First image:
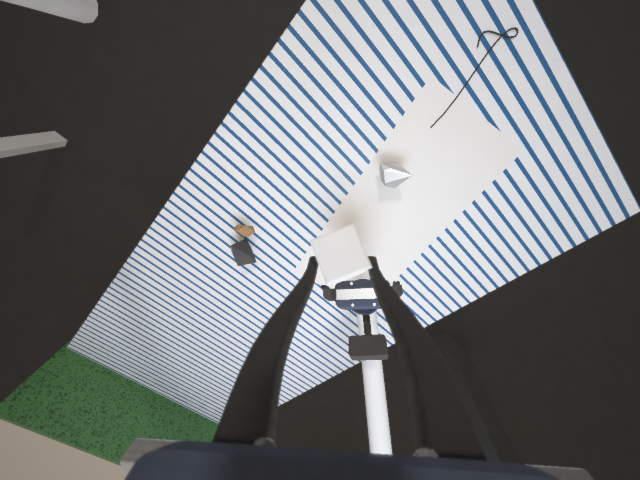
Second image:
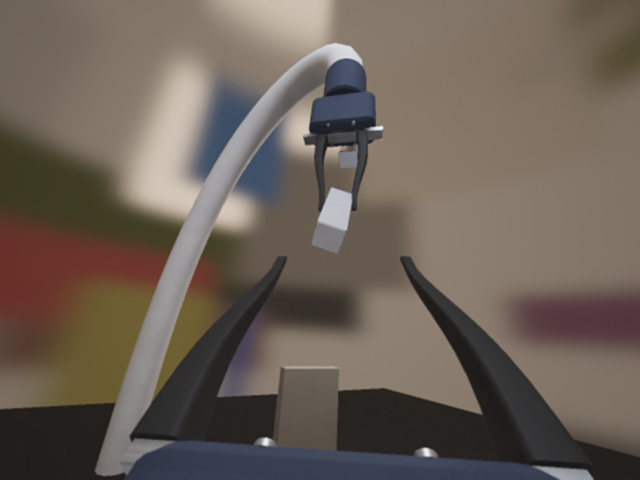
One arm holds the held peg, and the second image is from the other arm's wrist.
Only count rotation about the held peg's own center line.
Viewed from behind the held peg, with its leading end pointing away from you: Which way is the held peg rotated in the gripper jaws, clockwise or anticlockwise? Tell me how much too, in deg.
anticlockwise, 22°
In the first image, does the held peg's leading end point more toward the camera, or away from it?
away
